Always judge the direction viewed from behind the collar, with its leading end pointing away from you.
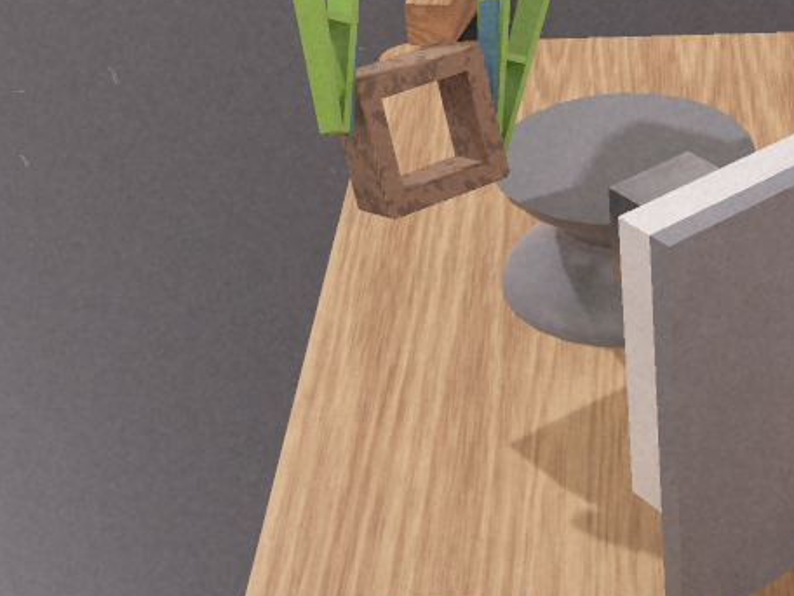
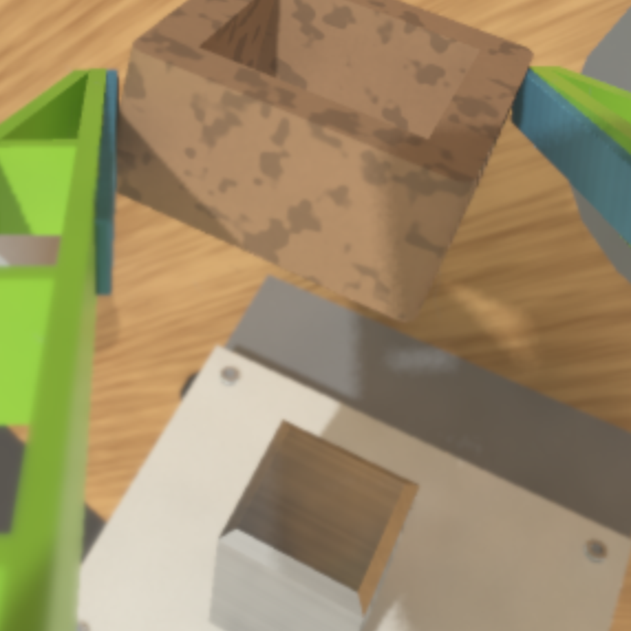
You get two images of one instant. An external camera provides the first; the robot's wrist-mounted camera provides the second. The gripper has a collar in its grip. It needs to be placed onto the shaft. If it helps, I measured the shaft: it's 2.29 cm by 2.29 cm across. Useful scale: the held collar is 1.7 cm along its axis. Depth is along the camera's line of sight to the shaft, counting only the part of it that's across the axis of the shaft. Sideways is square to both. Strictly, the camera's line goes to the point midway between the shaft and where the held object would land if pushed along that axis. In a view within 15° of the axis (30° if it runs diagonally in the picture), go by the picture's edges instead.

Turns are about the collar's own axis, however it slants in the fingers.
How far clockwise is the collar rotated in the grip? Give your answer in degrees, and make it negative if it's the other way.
+27
